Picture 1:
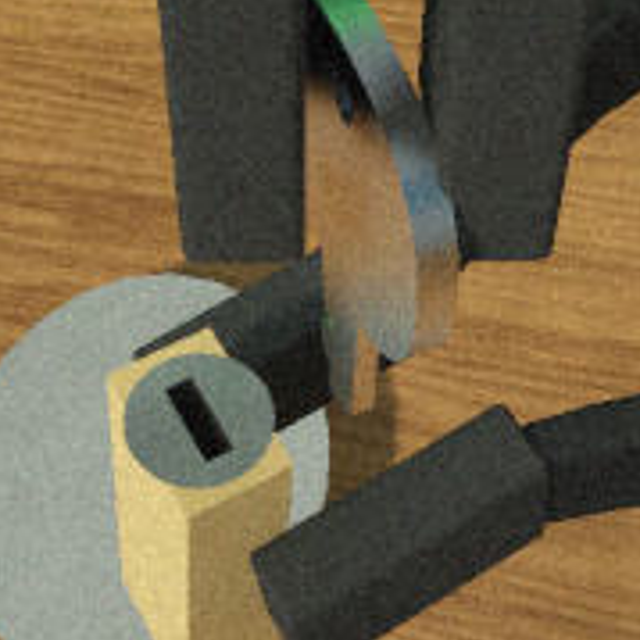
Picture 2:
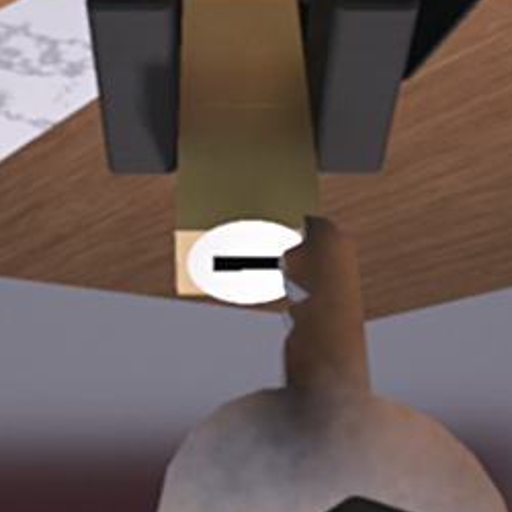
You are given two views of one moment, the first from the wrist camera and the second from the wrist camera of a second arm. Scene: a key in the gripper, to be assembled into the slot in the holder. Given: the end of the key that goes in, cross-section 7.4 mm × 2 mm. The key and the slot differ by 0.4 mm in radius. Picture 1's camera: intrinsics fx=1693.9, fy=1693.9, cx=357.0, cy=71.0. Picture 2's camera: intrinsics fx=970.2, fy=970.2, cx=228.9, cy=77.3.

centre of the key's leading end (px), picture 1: (345, 393)
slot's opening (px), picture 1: (198, 419)
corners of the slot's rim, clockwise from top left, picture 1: (163, 389), (191, 376), (234, 449), (206, 463)
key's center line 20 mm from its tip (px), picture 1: (352, 263)
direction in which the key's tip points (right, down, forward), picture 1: [-0.04, 0.65, 0.76]
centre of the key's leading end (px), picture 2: (313, 222)
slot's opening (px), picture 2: (249, 263)
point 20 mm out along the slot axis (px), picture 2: (256, 431)
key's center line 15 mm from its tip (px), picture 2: (323, 356)
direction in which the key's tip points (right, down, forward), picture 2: [0.01, -0.66, 0.75]
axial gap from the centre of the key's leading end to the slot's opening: 4.3 mm
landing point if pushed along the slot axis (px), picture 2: (309, 191)
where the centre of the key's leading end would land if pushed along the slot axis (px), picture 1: (341, 417)
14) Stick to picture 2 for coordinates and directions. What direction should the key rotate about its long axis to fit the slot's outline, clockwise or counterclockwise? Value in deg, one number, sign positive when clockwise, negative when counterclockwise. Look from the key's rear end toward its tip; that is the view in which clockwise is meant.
-8
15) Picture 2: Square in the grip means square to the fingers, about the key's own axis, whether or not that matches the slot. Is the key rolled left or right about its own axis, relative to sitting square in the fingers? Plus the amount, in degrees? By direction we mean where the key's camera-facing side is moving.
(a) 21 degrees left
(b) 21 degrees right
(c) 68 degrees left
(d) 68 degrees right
a
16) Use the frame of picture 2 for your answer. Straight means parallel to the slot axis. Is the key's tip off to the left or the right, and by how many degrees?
The right, 2°
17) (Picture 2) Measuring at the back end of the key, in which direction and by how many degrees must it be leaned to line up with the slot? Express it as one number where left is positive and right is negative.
-2°
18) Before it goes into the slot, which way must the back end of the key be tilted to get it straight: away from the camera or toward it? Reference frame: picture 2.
The back end must be tilted 2° toward the camera.
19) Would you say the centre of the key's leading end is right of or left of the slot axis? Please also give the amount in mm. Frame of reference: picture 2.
right, 6.9 mm
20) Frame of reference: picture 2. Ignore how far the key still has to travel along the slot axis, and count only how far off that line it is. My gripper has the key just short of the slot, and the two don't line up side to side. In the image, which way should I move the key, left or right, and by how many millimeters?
Left, 6.9 mm
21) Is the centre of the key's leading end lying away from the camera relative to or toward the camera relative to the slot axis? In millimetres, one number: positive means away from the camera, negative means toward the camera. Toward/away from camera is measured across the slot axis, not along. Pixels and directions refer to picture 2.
-10.6
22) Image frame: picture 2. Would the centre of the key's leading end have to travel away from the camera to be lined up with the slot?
yes
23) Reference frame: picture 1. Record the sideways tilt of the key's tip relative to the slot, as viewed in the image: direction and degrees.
Right, 2°
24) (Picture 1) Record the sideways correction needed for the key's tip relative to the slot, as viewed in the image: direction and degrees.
Left, 2°
